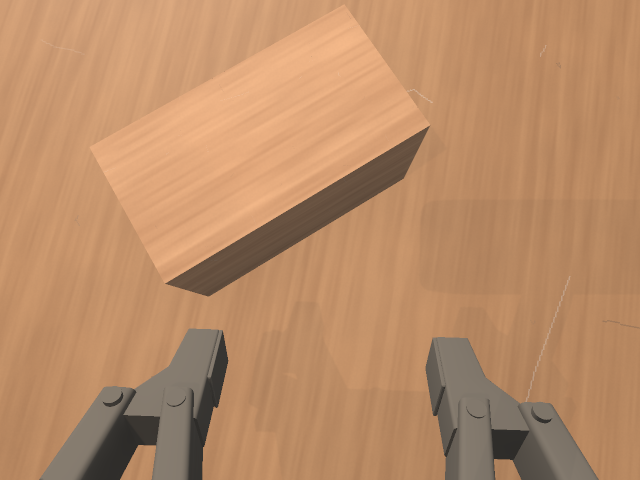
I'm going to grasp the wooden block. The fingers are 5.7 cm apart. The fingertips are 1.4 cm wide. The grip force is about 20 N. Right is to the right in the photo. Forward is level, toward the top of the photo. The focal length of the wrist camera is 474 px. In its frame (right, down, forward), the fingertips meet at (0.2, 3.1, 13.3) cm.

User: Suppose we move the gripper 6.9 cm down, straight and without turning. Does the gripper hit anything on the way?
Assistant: No.

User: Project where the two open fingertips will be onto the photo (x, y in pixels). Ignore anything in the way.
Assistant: (259, 340) and (394, 345)

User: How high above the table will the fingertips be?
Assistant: 1.7 cm
